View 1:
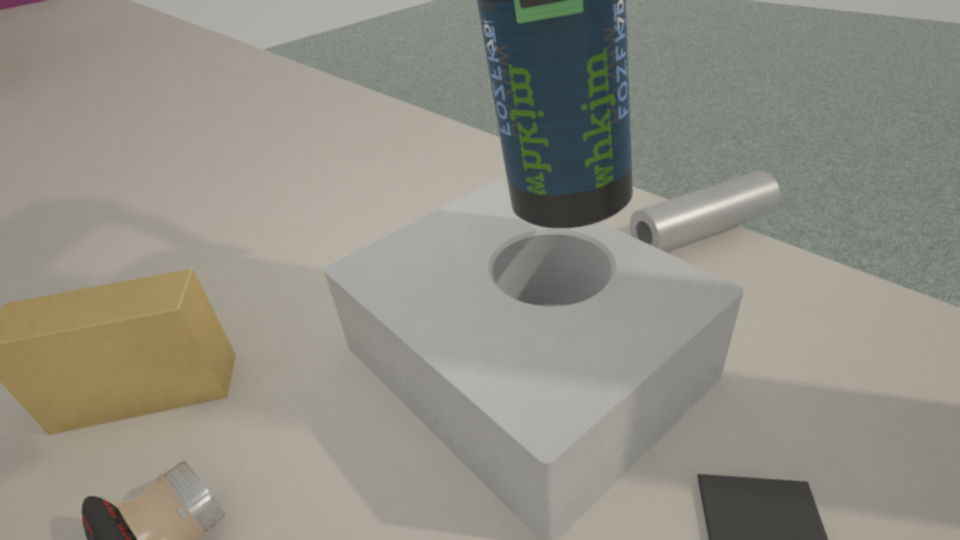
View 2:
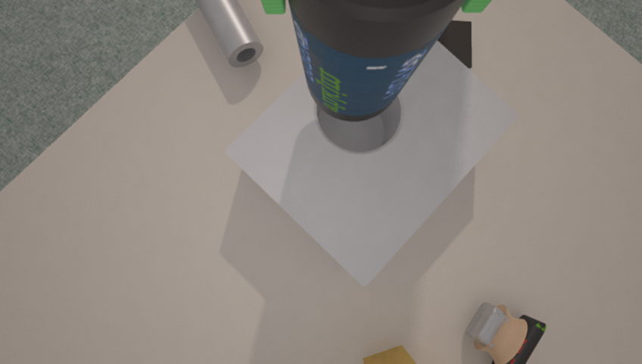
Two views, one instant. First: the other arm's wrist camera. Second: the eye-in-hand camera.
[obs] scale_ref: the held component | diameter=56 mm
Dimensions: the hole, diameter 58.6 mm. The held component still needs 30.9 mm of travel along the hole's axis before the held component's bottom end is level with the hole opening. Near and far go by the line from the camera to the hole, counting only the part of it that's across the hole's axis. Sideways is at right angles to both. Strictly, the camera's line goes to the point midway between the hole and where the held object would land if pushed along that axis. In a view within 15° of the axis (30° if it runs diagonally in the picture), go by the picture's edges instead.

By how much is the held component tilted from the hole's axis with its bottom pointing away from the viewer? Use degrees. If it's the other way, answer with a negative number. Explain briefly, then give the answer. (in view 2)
If it were straight, the held component would be seen about 27° from end-on
It's seen about 20° from end-on
Its upper end leans 27 - 20 = 7° toward the viewer, so its bottom points away from the viewer
Answer: 7

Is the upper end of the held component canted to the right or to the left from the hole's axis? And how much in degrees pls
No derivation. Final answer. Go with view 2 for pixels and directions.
Left, 2°

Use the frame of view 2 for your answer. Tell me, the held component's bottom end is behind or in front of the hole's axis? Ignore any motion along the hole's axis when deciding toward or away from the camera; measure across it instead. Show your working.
View 2: bottom at [353, 75], hole at [359, 109]
View 1: bottom at [571, 200], hole at [551, 264]
Let g be the gap along the axis, d the offset away from view 2's camera, and s the offset to the right in view 2
s ≈ -11.2 mm
In view 2 it looks 16.3 mm out along the axis: 0.37 g + 0.93 d + 0.06 s = 16.3
In view 1 it looks 29.7 mm out along the axis: 0.8 g - 0.22 d - 0.56 s = 29.7
Solving: g = 30.9 mm, d = 5.9 mm
Answer: Behind

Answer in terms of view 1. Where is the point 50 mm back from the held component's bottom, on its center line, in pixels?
[560, 94]

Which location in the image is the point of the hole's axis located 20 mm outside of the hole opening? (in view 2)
[364, 98]

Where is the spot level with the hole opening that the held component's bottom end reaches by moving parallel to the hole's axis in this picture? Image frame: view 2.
[347, 95]

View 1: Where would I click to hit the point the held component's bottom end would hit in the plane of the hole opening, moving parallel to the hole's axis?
[570, 254]

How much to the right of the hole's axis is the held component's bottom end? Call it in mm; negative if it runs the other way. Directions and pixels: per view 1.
9.5

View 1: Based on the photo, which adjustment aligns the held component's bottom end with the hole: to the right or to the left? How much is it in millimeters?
Left, 9.5 mm
